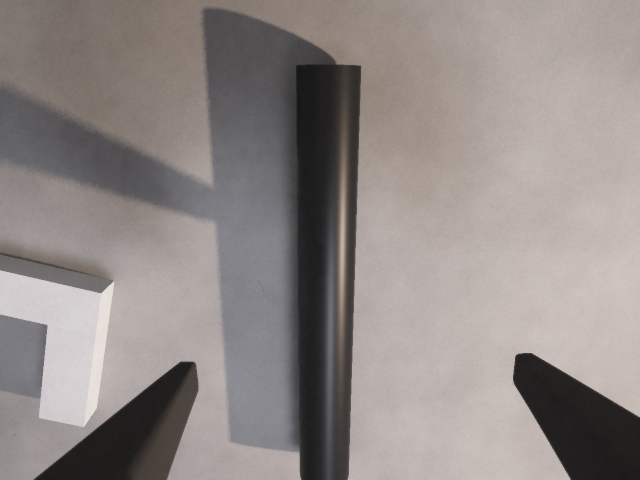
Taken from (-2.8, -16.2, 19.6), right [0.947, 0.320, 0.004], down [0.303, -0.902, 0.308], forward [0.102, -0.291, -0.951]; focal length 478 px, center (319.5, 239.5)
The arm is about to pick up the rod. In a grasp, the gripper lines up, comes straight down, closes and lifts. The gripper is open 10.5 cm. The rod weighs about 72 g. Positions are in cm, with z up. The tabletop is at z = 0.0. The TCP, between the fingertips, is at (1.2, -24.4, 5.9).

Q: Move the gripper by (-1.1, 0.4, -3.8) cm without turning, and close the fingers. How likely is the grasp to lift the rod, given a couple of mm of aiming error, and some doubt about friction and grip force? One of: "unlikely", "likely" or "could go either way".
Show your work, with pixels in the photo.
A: Open fingertips: (195, 304) and (456, 298)
Their height above the table: 2.1 cm
Way in: clear.
The fingers overlap it by 0.3 cm from their tips.
They meet a corner or a slope.
That's too steep for friction to hold.
Answer: unlikely

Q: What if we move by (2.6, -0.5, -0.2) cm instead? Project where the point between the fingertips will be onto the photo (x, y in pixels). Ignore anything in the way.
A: (421, 402)

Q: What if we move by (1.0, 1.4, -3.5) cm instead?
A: (385, 298)
